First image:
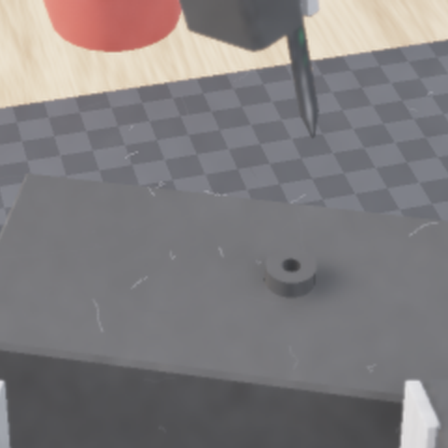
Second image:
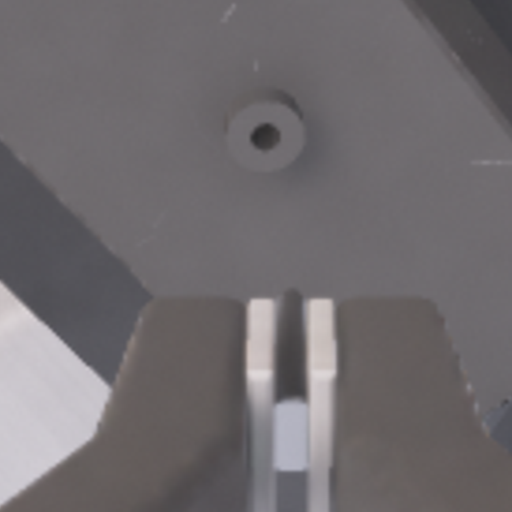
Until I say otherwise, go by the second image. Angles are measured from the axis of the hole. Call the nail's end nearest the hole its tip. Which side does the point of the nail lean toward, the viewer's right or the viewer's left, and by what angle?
The viewer's right, 4°

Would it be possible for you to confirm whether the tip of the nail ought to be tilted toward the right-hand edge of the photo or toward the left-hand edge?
It ought to be tilted toward the left-hand edge.

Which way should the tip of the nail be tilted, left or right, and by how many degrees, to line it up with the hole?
Left, 4 degrees

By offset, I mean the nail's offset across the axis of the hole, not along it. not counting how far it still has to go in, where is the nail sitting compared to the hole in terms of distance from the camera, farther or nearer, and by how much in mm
farther, 2.2 mm

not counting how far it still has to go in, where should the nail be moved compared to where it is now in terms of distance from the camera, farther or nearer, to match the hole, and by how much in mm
nearer, 2.2 mm

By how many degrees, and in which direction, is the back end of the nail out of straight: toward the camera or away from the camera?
13°, toward the camera

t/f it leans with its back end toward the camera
true

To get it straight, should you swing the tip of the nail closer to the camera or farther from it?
closer
